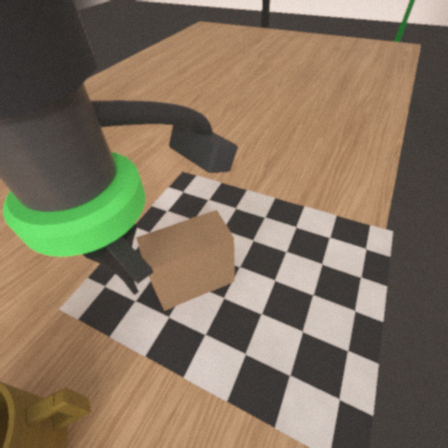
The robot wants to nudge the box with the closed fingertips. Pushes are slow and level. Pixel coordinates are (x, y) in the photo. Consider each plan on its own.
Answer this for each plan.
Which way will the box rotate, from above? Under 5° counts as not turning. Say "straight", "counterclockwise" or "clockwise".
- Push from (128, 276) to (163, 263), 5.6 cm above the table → straight
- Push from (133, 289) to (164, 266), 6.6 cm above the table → straight
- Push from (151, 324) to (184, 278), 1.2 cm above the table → clockwise
